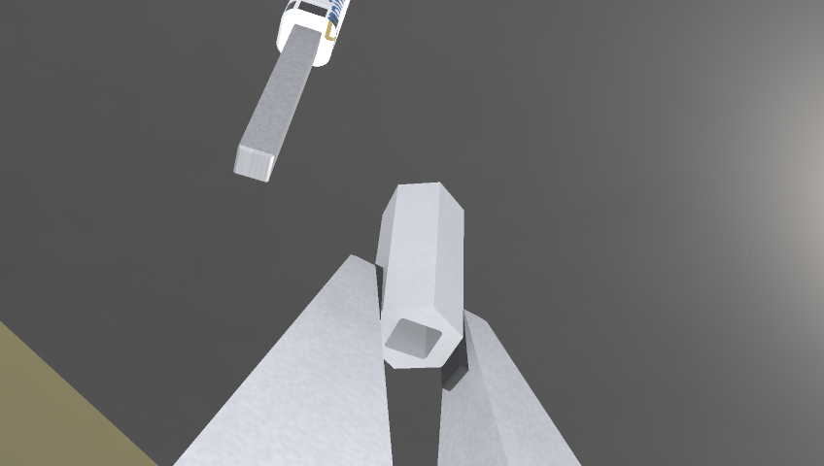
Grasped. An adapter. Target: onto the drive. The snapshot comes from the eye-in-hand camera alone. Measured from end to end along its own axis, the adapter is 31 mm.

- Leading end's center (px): [423, 211]
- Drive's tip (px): [252, 165]
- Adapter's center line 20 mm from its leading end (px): [417, 287]
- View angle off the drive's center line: 39°
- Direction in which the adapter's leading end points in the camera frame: [0.06, -0.63, 0.78]
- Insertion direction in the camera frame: [0.08, -0.65, 0.76]
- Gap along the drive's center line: 0.4 mm
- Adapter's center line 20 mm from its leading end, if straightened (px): [414, 289]
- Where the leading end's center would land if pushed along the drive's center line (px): [423, 210]
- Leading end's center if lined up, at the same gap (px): [252, 166]

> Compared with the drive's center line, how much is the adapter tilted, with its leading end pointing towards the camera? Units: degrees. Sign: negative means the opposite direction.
-2

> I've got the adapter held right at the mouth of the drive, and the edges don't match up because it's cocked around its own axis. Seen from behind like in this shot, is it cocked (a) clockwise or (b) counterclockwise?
a

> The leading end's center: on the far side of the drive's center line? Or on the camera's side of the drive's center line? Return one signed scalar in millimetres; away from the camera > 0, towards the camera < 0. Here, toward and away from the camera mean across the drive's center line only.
0.0

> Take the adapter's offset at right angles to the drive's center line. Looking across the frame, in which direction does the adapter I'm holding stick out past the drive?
To the right.
